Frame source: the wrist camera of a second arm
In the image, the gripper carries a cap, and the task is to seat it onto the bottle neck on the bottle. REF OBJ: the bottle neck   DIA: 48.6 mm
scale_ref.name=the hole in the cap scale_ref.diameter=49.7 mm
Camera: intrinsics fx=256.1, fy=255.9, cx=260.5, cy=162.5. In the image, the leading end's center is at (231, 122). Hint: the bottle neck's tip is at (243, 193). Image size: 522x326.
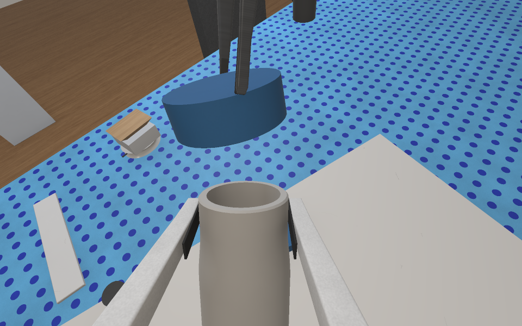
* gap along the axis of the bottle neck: 38.8 mm

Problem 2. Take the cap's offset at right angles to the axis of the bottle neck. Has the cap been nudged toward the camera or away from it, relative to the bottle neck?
Toward it

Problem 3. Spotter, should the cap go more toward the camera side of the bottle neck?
No

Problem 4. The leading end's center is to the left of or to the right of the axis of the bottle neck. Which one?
left

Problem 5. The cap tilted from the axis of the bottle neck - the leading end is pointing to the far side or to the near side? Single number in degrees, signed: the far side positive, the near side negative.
16
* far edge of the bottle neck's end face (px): (242, 180)
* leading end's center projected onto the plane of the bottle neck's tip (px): (233, 197)
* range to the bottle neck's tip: 14.1 cm
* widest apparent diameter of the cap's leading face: 113 px
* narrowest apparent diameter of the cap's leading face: 38 px

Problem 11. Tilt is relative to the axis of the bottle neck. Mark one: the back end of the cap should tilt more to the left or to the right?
right
